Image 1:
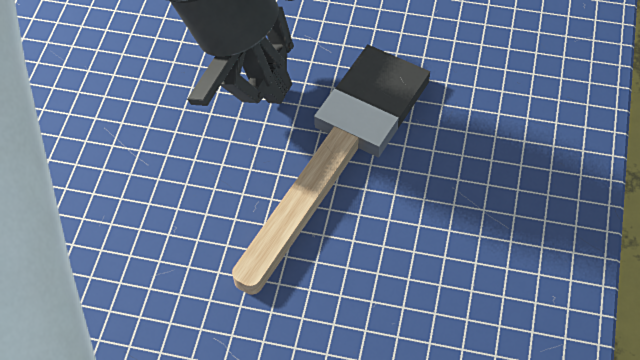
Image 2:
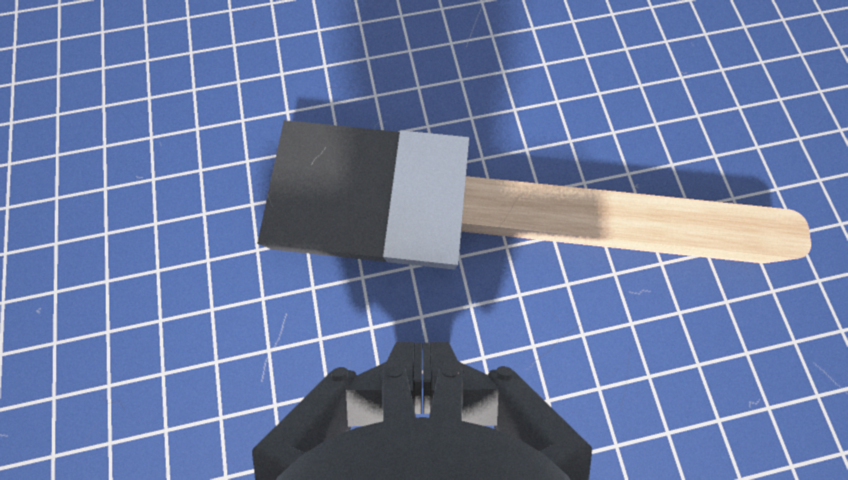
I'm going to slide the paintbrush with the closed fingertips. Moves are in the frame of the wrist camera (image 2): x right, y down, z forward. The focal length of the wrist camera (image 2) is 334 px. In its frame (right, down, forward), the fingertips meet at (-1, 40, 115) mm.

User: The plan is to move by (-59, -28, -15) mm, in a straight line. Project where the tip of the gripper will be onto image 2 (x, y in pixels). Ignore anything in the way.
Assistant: (225, 281)

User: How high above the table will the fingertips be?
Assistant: 27 mm

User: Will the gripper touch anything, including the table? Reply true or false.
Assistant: false

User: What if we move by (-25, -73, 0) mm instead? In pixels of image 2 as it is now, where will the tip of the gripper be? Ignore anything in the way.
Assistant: (350, 145)
